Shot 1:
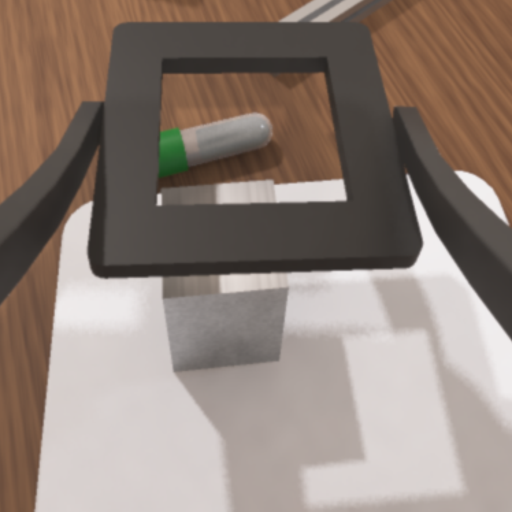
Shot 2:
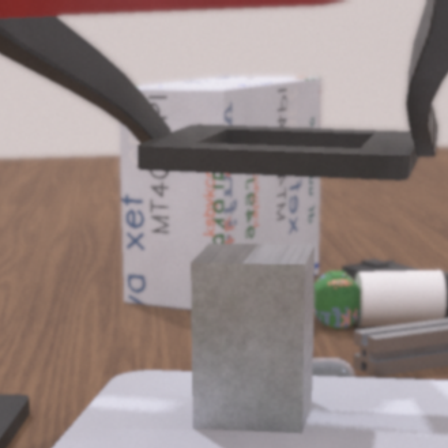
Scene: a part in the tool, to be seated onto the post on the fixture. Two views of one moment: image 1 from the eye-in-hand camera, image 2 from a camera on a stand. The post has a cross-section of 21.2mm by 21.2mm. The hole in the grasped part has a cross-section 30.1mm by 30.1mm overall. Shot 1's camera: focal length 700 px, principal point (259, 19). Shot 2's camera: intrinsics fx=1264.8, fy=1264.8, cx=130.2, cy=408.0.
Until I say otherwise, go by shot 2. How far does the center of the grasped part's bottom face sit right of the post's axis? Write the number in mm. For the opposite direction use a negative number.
6
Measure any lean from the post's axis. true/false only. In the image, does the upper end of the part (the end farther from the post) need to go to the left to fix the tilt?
true
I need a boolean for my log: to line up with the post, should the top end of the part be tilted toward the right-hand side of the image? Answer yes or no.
no
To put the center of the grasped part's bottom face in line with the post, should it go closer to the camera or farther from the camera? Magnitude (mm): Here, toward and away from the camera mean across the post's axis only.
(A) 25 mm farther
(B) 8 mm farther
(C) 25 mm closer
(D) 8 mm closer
D
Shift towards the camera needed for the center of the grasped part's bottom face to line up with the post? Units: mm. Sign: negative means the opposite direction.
8
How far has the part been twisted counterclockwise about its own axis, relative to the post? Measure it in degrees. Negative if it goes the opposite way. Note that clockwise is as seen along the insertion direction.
-3
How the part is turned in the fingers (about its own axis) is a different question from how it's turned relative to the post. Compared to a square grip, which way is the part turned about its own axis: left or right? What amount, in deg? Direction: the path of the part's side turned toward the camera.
right, 4°
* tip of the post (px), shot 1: (221, 235)
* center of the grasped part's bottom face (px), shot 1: (248, 139)
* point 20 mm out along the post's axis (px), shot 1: (220, 171)
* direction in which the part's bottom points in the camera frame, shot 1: [-0.06, 0.72, 0.69]
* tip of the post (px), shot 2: (254, 253)
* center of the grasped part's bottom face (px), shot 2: (287, 160)
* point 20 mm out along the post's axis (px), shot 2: (254, 148)
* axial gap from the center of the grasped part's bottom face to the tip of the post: 17 mm
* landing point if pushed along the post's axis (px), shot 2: (286, 246)
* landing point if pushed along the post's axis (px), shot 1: (247, 193)
